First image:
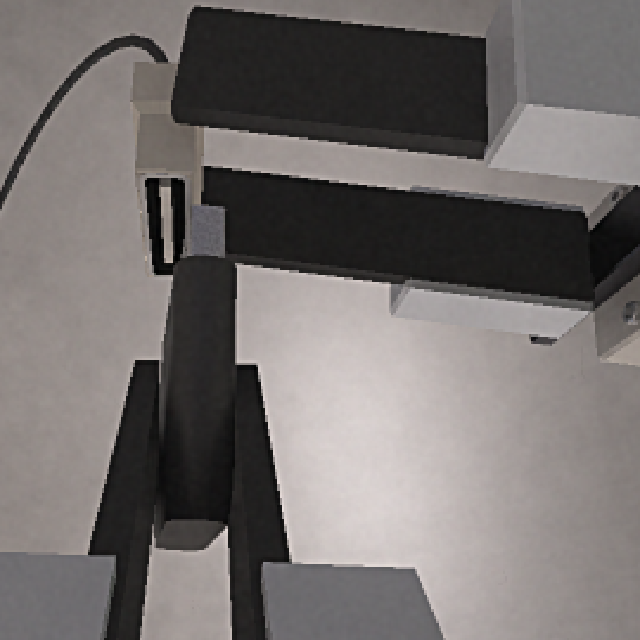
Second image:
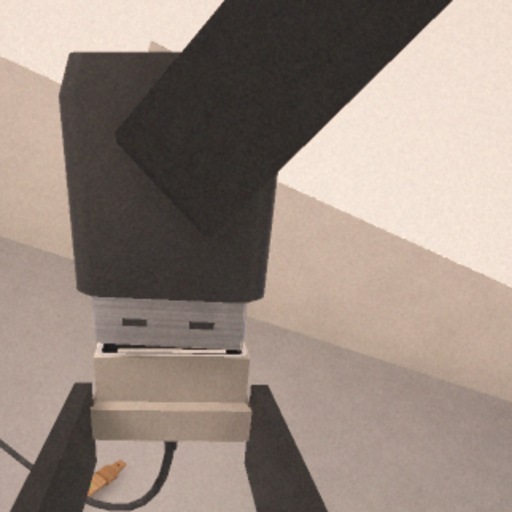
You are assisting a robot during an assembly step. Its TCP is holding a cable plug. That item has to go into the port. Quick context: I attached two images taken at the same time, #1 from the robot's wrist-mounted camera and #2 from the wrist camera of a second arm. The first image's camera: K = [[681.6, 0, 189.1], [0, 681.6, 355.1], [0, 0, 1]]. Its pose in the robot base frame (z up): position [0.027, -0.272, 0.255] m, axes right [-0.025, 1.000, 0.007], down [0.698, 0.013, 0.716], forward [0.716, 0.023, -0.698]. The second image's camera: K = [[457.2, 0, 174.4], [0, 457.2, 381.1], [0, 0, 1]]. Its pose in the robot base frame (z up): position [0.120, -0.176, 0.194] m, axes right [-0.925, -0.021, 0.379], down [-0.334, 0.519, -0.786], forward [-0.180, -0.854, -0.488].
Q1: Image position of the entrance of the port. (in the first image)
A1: (166, 232)
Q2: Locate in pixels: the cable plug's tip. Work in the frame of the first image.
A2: (197, 254)
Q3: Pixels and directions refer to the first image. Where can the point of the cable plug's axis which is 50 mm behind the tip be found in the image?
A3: (187, 523)
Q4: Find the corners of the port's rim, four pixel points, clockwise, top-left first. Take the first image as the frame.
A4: (144, 176), (184, 178), (184, 275), (153, 274)
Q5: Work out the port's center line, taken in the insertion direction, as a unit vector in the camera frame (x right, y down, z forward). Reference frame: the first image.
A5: [0.04, -0.92, 0.39]
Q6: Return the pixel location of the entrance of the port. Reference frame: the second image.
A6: (171, 347)
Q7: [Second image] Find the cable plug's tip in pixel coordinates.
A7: (169, 341)
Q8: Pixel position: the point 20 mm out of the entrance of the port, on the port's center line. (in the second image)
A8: (172, 264)
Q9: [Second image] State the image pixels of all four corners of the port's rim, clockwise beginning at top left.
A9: (104, 341), (239, 342), (242, 354), (100, 353)
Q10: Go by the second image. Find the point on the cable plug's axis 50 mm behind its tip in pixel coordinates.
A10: (171, 71)
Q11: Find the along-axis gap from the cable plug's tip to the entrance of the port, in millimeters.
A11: 4 mm
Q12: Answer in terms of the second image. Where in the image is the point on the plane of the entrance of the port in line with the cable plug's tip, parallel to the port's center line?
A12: (169, 359)
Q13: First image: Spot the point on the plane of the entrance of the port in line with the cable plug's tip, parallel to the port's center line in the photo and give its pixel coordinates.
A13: (198, 234)
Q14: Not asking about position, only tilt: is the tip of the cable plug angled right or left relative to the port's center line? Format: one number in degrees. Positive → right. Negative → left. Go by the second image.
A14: 0
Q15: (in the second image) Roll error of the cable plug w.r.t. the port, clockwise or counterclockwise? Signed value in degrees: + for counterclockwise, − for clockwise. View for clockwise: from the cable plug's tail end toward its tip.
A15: -5
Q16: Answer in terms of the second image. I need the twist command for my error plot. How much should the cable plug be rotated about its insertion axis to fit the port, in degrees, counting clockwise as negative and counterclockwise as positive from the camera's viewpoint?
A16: 5°
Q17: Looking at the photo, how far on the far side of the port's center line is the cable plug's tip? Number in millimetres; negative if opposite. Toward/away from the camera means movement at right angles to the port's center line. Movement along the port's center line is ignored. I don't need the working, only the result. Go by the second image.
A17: -6
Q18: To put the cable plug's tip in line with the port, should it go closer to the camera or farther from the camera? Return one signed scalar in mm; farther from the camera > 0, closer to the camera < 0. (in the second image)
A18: 6
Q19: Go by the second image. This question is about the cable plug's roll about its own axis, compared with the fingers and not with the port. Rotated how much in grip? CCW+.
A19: -5°
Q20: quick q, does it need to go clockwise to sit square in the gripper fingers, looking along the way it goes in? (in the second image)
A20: no
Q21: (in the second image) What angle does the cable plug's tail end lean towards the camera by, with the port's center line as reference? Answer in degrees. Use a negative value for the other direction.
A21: 0
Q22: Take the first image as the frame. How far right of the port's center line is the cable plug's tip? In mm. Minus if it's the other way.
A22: 6
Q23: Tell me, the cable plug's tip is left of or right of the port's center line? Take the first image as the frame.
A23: Right
